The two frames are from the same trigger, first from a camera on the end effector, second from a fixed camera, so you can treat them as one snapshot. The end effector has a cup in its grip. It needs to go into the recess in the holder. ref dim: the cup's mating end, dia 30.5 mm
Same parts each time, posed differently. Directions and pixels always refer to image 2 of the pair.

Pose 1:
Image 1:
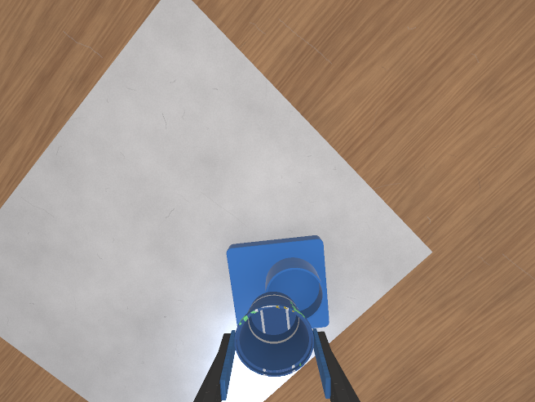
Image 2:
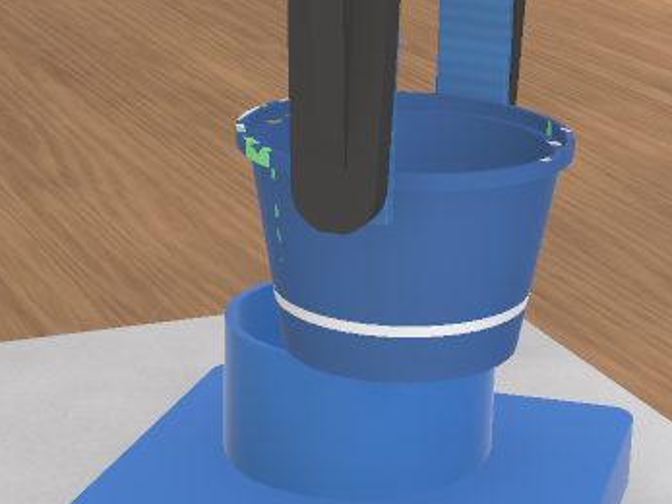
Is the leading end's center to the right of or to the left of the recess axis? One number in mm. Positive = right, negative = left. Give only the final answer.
5.2
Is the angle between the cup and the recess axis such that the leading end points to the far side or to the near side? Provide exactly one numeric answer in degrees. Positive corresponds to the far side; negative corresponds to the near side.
0.0
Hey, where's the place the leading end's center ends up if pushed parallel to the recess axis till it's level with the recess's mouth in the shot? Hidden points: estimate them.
(400, 357)

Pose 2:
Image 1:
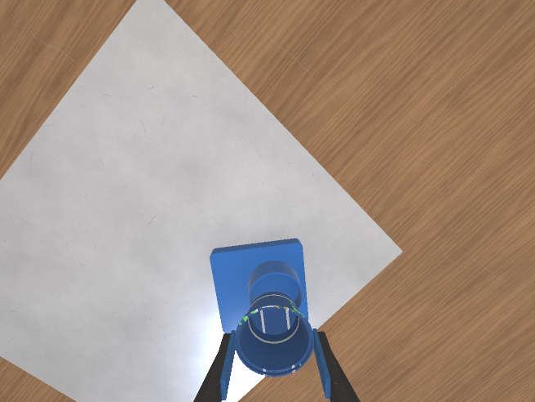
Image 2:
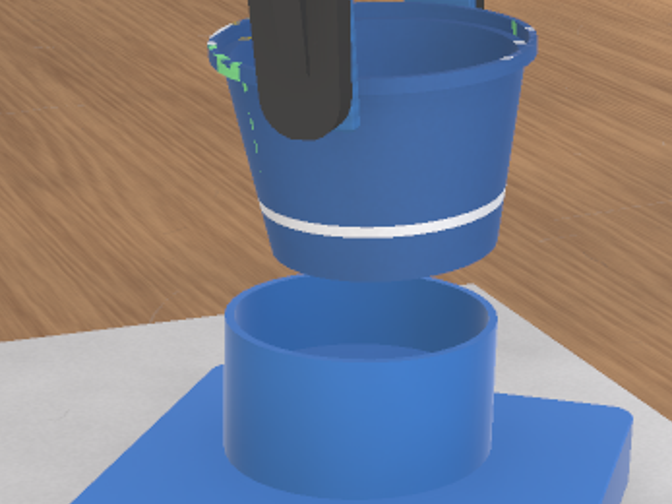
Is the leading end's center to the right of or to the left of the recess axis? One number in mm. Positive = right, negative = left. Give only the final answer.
2.8
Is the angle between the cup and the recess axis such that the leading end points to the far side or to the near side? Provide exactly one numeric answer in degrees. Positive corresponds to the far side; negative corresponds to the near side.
2.4
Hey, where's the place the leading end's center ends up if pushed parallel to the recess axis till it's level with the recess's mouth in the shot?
(383, 323)
